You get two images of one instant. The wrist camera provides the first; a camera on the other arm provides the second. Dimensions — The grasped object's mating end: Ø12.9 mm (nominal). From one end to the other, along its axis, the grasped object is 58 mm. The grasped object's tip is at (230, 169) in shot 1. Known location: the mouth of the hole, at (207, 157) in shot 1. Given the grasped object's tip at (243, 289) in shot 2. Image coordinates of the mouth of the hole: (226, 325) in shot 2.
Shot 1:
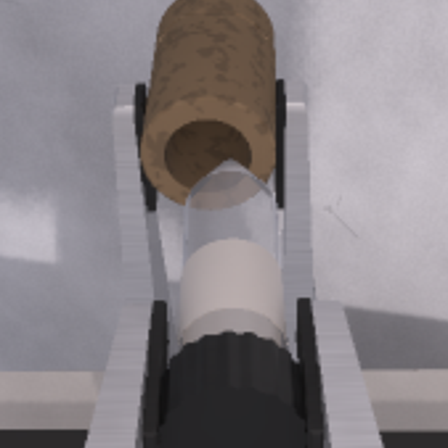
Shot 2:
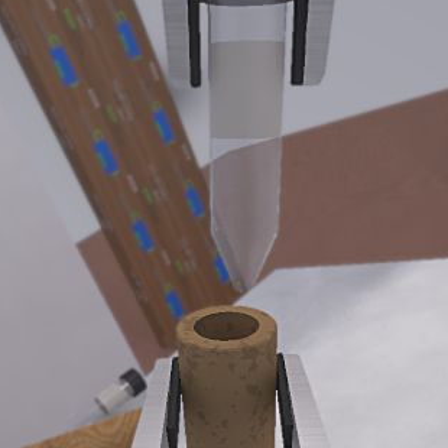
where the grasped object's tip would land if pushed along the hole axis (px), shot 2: (244, 319)
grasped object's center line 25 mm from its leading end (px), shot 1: (231, 266)
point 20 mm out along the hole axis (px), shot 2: (222, 228)

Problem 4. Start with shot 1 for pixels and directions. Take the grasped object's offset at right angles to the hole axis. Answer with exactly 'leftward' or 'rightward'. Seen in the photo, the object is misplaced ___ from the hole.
rightward
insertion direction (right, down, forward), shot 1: [0.05, -0.73, 0.69]

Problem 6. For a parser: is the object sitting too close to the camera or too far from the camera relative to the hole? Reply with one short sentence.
It is too close to the camera.

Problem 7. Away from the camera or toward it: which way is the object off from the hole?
toward
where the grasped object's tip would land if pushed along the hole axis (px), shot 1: (231, 143)
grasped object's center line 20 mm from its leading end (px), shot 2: (244, 185)
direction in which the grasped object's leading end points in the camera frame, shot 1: [0.02, -0.66, 0.75]

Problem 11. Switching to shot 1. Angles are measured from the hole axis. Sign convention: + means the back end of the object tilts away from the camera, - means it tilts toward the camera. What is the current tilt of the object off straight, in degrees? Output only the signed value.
-5

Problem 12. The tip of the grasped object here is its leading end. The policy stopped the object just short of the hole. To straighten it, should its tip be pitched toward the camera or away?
Its tip should be pitched toward the camera.
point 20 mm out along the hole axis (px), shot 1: (202, 238)

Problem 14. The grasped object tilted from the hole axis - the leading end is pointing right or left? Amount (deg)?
1 degree left

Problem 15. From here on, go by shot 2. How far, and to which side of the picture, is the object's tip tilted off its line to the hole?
2° to the left

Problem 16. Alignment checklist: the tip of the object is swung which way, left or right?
left
